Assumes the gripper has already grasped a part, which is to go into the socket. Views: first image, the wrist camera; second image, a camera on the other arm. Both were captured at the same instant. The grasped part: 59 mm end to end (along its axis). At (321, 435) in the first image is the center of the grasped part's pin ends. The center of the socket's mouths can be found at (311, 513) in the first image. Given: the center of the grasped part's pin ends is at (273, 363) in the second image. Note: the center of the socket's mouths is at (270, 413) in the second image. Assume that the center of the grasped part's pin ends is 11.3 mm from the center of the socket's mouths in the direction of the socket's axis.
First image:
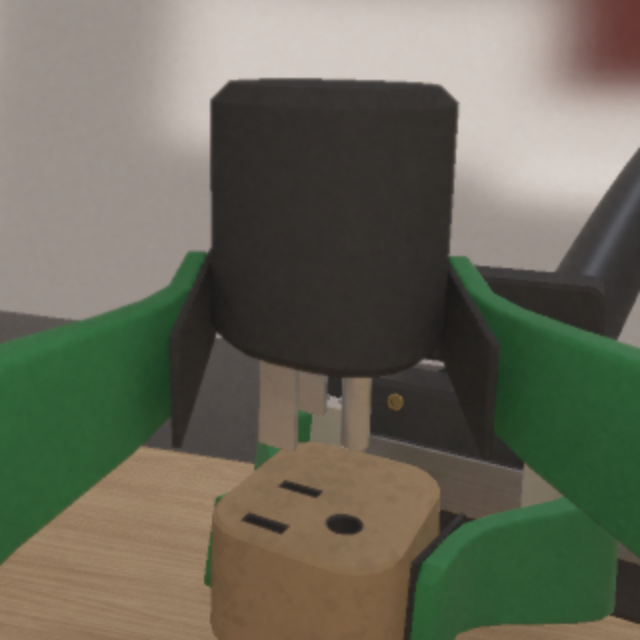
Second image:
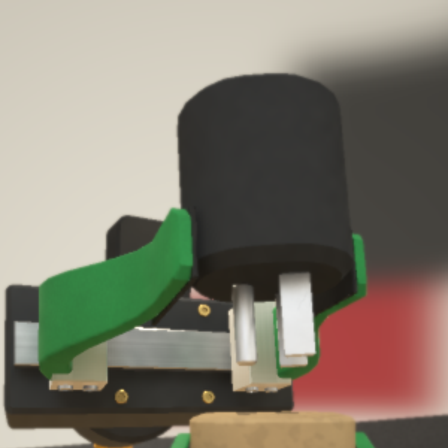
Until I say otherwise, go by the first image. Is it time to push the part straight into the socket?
No. Tilt the part's back end 7° further from the camera, pivoting on its leading end. Turn it 2° clockwise, as seen from its back end. Shift the part 1.4 mm to the left and 4.5 mm nearer to the camera. Then push it straight in.
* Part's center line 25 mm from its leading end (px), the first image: (325, 296)
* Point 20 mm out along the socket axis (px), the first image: (314, 395)
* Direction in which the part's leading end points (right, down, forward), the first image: [-0.01, 0.98, 0.20]
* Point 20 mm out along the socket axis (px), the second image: (270, 326)
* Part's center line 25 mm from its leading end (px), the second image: (266, 254)
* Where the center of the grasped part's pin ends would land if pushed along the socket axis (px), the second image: (273, 414)
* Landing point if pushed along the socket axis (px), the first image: (319, 500)
